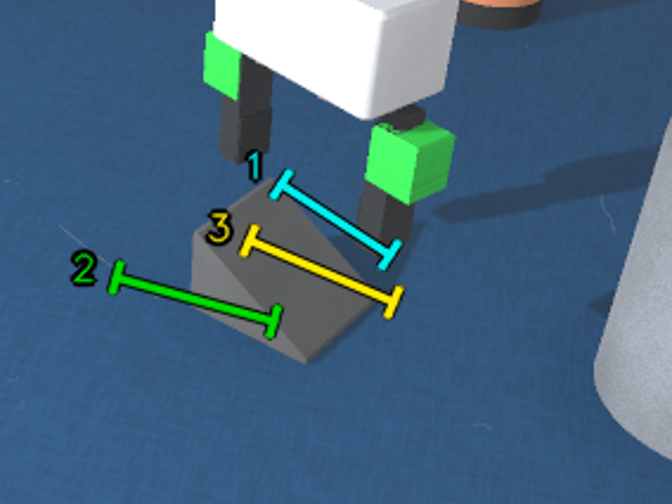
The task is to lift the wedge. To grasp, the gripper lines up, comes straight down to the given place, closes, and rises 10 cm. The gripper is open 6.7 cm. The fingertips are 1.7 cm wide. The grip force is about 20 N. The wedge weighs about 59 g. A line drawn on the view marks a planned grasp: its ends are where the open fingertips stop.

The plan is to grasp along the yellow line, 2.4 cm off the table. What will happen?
A finger hits the wedge on the way in.
